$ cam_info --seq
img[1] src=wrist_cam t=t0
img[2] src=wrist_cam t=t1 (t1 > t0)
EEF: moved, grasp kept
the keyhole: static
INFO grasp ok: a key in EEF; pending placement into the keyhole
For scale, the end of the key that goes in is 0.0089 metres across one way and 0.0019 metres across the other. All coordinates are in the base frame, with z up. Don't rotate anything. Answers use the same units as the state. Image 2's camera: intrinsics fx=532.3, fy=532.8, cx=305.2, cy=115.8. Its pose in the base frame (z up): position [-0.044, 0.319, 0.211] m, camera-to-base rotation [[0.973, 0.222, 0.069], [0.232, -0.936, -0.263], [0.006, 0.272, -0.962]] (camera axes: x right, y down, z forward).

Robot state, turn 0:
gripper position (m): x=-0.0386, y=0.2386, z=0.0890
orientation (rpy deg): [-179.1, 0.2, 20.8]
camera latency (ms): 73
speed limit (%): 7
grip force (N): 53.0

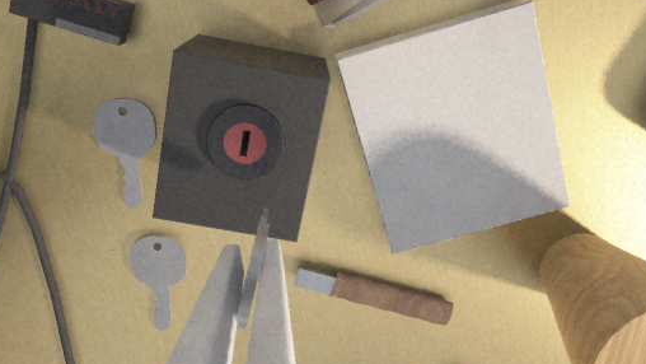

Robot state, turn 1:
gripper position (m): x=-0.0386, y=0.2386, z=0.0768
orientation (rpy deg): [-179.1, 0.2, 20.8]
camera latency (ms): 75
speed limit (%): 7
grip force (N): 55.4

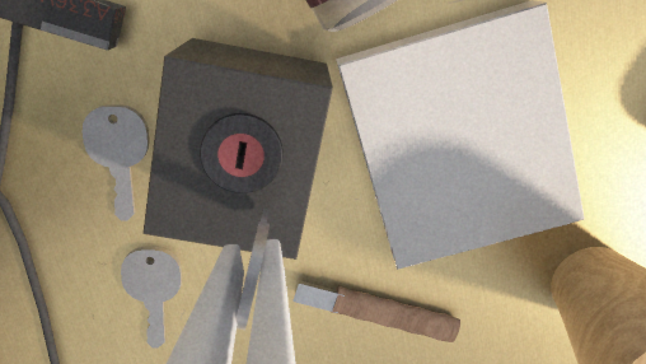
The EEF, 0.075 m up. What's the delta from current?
x=0.0000, y=0.0000, z=0.0750
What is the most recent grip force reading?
55.4 N
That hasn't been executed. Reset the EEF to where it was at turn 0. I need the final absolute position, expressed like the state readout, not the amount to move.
x=-0.0386, y=0.2386, z=0.0890
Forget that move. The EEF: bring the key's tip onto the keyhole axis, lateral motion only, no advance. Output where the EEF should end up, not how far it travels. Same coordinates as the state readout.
x=-0.0506, y=0.2576, z=0.0768
